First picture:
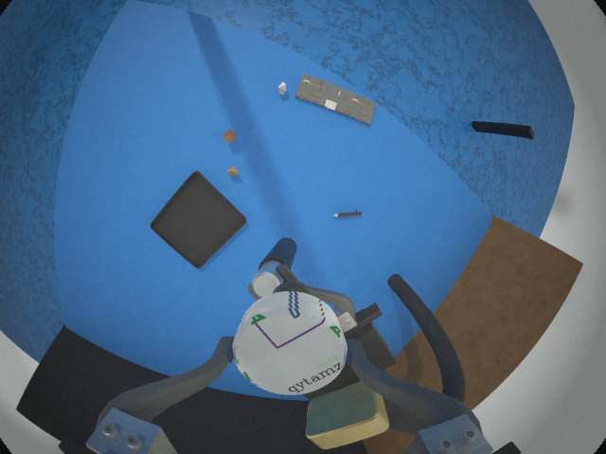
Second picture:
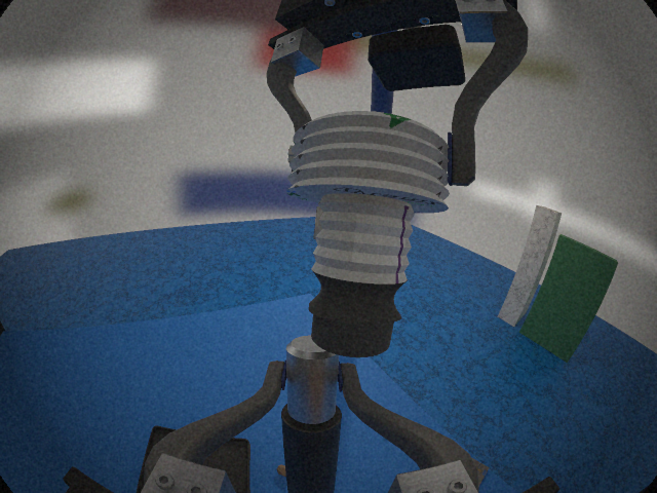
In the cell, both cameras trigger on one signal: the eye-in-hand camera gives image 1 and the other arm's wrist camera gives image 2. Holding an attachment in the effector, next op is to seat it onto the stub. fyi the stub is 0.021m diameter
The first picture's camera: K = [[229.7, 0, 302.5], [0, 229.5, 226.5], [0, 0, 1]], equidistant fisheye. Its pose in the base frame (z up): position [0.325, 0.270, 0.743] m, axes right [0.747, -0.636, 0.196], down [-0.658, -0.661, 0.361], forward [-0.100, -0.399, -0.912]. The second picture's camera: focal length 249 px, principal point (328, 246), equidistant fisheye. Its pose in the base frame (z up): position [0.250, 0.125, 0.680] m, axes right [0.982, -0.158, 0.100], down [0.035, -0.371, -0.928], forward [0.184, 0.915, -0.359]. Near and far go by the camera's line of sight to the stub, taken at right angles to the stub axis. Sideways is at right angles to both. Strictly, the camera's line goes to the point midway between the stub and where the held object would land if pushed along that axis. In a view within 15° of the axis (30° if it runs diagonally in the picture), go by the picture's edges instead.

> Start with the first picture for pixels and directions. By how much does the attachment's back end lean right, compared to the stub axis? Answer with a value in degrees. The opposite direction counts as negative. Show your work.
Leading end at (290, 299)
50 mm back along its center line: (290, 342)
If it were straight, that would be at (281, 342)
The difference has a component of 7.9 px right
At about 2.13 px/mm, that's 7.9 / 2.13 = 3.7 mm
Its back end leans asin(3.7 / 50) = 4° that way, so its leading end points left
So: 4
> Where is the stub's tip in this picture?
(265, 286)
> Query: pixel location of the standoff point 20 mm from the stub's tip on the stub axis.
(259, 298)
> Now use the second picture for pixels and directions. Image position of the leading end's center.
(350, 339)
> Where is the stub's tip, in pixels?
(312, 343)
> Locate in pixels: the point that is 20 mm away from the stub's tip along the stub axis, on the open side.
(314, 294)
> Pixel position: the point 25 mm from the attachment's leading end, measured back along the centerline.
(360, 265)
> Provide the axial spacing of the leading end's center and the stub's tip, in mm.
8.1
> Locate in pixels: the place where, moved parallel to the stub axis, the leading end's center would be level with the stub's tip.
(349, 360)
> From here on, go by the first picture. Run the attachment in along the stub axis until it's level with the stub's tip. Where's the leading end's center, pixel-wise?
(291, 294)
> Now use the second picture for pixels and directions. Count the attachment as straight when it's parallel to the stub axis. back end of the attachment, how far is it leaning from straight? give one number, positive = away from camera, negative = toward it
-2°
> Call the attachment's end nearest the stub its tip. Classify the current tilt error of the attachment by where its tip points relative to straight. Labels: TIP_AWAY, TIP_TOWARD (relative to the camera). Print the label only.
TIP_AWAY
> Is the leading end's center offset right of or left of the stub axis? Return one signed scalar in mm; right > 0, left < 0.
13.4
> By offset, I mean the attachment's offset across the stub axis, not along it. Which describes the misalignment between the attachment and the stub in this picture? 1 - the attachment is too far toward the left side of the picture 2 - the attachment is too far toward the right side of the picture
2
